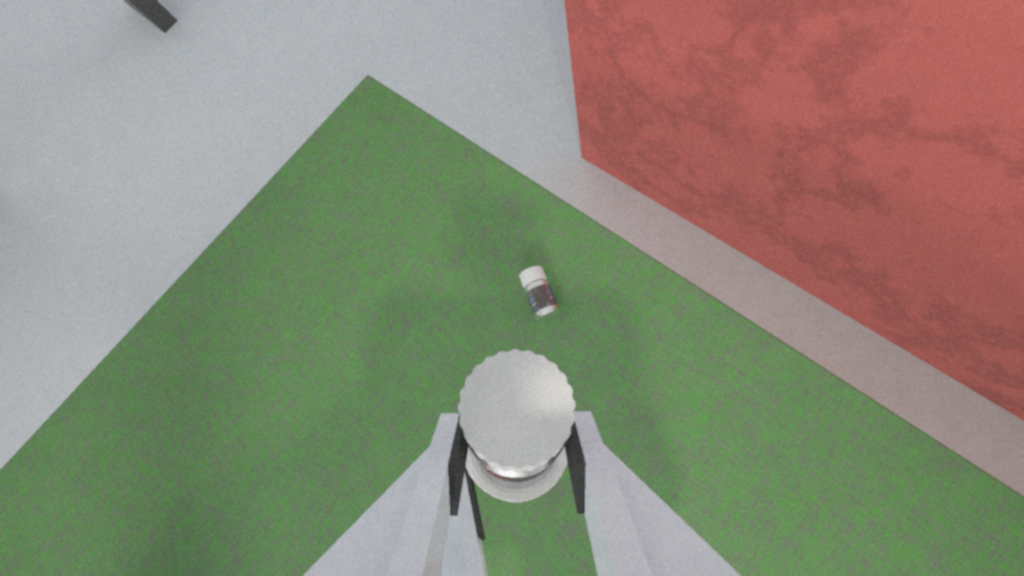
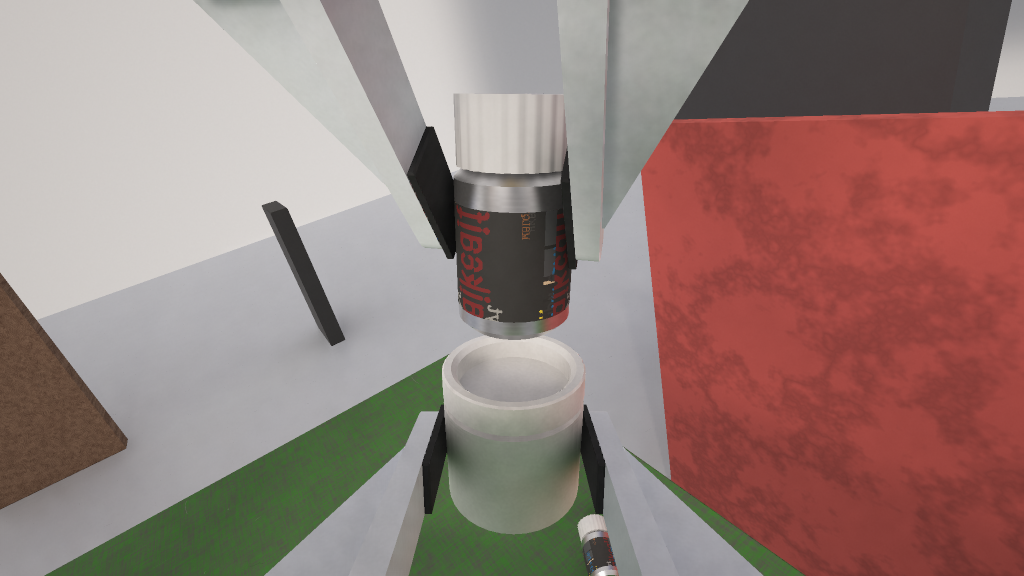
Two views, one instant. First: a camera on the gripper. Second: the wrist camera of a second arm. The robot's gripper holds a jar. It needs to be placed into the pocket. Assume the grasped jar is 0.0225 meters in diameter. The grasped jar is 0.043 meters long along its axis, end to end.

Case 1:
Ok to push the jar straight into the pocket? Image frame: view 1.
Yes. It's lined up and straight, so slide it straight in.
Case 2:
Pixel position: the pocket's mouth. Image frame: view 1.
[515, 442]
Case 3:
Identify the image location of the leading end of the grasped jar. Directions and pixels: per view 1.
[515, 437]
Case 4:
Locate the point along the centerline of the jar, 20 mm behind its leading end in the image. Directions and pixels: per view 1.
[516, 425]
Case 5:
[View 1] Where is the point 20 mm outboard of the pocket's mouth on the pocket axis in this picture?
[515, 432]
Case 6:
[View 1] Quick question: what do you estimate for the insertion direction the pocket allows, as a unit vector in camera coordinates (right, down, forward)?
[0.01, 0.42, 0.91]
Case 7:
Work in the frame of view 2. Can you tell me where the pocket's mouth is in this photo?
[513, 364]
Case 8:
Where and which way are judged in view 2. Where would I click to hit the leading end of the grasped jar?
[513, 318]
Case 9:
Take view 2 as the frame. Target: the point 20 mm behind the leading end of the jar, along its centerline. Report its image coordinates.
[514, 224]
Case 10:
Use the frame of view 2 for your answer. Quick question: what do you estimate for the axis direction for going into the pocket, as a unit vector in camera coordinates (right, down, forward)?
[0.00, 0.93, 0.38]
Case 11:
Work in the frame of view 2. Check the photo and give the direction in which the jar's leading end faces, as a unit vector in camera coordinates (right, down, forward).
[-0.01, 0.93, 0.38]
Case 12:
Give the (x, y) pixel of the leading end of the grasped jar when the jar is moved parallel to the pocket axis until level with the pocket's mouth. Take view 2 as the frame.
[513, 364]
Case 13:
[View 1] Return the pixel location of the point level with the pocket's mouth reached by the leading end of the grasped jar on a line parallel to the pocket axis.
[515, 442]
